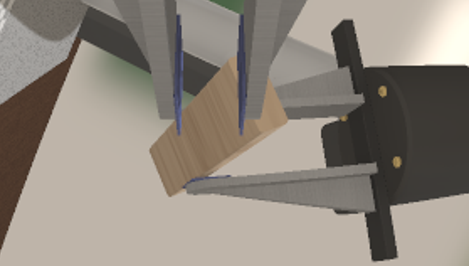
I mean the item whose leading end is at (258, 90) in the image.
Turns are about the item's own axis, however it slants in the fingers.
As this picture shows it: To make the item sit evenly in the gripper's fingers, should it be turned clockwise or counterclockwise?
Clockwise
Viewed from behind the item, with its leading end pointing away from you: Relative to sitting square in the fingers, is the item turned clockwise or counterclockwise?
Clockwise
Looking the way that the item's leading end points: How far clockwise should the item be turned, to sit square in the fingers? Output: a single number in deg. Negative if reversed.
-17
